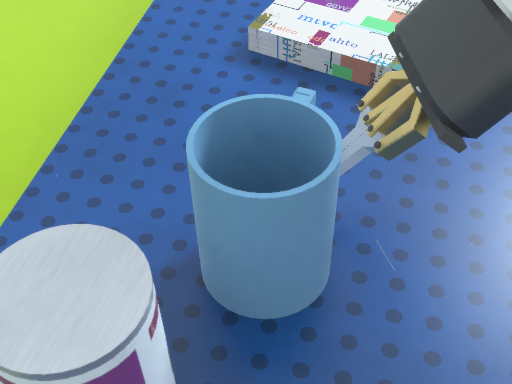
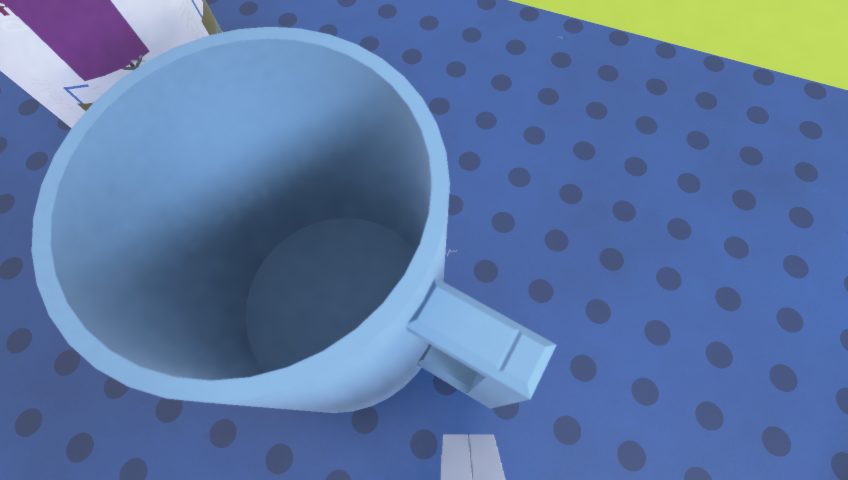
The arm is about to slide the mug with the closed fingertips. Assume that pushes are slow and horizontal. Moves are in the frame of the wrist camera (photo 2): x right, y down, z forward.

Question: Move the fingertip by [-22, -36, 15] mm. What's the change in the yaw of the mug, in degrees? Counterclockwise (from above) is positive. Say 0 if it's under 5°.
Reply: 9

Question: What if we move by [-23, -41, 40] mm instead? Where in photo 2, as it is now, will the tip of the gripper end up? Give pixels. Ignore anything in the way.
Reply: [398, 294]

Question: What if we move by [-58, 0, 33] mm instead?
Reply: [303, 406]

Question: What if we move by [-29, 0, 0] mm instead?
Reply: [371, 446]

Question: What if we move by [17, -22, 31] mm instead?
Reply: [507, 349]
